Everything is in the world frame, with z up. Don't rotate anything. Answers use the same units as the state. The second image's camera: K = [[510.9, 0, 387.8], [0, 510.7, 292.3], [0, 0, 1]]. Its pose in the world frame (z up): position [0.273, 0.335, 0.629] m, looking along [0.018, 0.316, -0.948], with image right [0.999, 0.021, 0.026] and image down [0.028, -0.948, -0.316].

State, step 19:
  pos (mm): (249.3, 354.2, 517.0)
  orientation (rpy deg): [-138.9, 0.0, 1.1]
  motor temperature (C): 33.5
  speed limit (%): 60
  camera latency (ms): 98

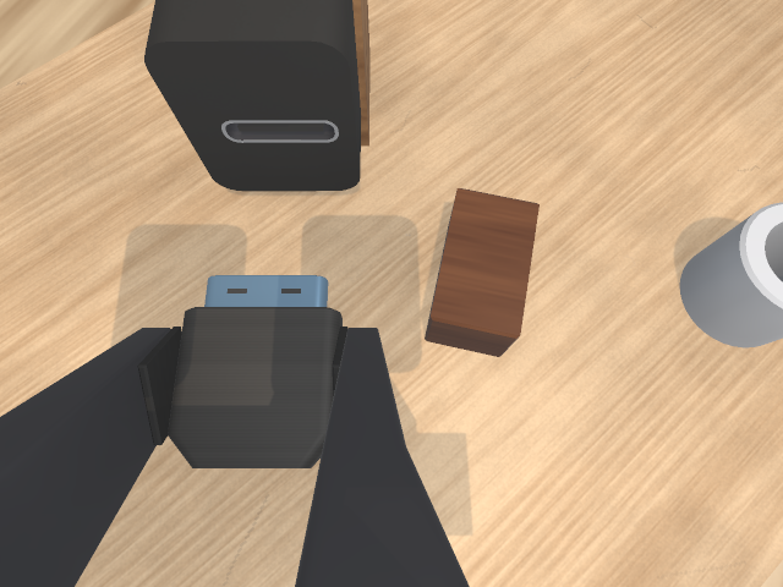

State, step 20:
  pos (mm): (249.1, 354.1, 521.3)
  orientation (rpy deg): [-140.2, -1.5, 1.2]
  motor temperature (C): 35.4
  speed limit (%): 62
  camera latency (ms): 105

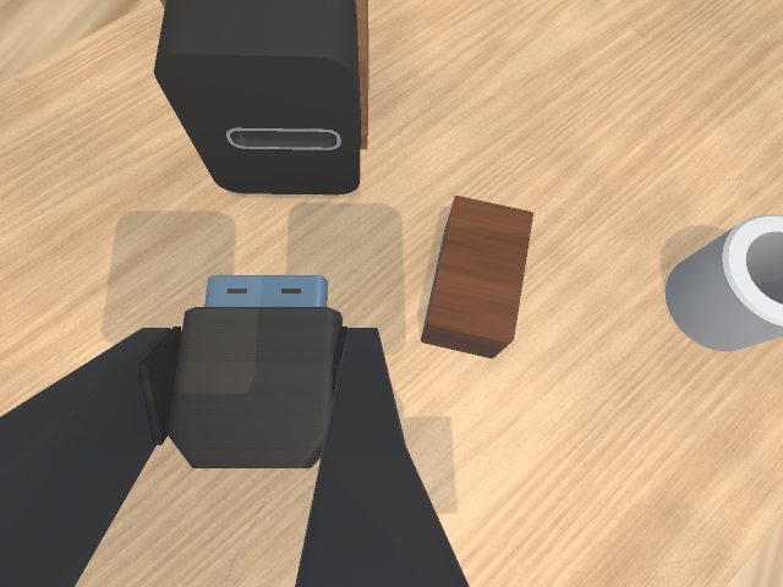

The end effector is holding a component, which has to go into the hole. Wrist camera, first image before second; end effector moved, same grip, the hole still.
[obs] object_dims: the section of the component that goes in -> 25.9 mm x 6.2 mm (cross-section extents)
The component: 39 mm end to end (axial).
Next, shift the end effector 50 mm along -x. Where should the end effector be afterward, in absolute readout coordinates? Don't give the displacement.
(199.1, 354.1, 521.3)
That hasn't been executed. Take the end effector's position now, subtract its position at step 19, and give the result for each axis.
(-0.2, -0.1, 4.3)
